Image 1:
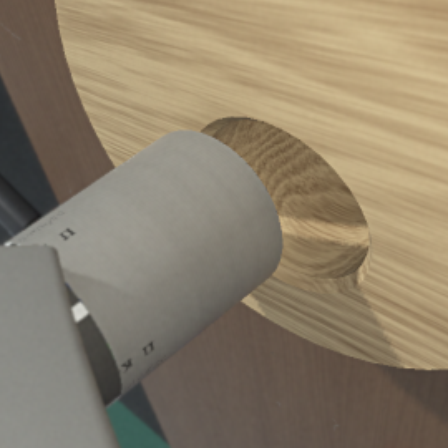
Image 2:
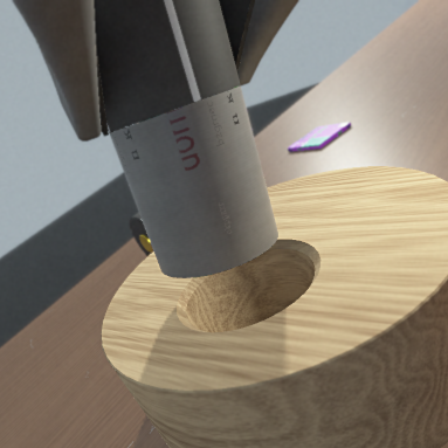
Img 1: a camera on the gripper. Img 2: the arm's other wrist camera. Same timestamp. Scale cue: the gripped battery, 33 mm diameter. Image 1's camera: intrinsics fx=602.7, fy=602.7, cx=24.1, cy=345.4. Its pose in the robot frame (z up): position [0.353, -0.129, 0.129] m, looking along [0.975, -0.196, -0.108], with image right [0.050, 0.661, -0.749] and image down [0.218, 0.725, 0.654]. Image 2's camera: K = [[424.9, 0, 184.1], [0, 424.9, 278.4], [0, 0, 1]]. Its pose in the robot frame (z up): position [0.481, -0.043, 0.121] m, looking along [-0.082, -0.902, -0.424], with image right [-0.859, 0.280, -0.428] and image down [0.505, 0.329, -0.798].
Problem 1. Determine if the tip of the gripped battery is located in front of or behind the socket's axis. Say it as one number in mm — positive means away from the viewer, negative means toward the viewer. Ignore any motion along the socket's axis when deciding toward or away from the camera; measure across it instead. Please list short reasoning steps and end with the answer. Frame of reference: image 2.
Image 2: tip at [218, 250], socket at [244, 281]
Image 1: tip at [209, 211], socket at [272, 210]
Let g be the gap along the axis, d the offset away from image 2's camera, and s the offset to the right in image 2
s ≈ -2.8 mm
In image 2 it looks 10.5 mm out along the axis: 0.88 g + 0.48 d + 0.01 s = 10.5
In image 1 it looks -7.7 mm across the axis (down is positive): -0.99 d + 0.12 s = -7.7
Solving: g = 7.9 mm, d = 7.4 mm
Answer: 7.4
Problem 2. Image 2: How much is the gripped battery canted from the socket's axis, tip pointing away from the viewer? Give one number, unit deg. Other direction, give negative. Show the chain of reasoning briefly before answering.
If it were straight, the gripped battery would be seen about 66° from end-on
It's seen about 71° from end-on
Its tail end leans 71 - 66 = 5° away from the viewer, so its tip points toward the viewer
Answer: -5
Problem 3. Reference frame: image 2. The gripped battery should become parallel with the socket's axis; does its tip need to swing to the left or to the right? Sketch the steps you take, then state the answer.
Tip at [218, 250]
50 mm back along its center line: [155, 53]
If it were straight, that would be at [129, 63]
The difference has a component of 28.9 px to the right
At about 4.49 px/mm, that's 28.9 / 4.49 = 6.4 mm
Its tail end leans asin(6.4 / 50) = 7° that way, so its tip points to the left
Answer: Right
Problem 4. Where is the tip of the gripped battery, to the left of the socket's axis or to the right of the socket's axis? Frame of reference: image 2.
Left
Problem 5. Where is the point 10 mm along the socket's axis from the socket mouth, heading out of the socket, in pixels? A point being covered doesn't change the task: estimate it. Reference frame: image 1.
[234, 245]
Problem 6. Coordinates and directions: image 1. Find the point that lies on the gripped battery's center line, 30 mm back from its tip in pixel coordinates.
[88, 301]
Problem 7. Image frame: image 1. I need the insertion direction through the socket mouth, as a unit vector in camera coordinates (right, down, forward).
[0.75, -0.65, 0.11]
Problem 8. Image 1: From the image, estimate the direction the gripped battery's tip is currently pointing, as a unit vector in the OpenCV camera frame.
[0.78, -0.58, 0.24]
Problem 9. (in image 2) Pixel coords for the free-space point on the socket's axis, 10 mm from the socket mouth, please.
[229, 249]
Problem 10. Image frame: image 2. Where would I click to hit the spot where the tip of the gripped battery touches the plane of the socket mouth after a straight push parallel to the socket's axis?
[229, 273]
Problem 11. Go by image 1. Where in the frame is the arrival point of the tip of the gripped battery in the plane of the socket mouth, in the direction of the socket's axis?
[239, 185]
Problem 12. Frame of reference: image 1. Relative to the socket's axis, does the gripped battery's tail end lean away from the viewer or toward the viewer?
Toward
